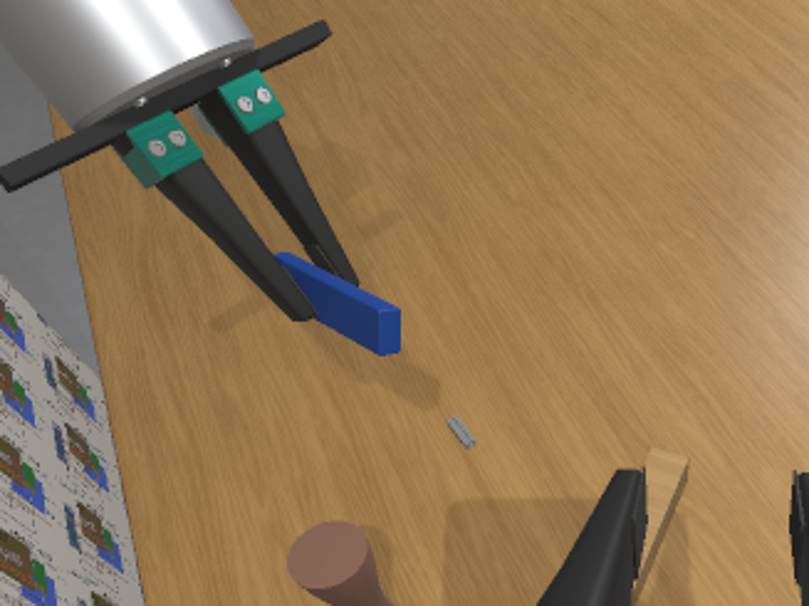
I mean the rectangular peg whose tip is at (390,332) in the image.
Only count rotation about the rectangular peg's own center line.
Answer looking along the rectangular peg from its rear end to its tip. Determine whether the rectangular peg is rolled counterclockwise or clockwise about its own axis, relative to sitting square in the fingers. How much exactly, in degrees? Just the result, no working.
counterclockwise, 27°
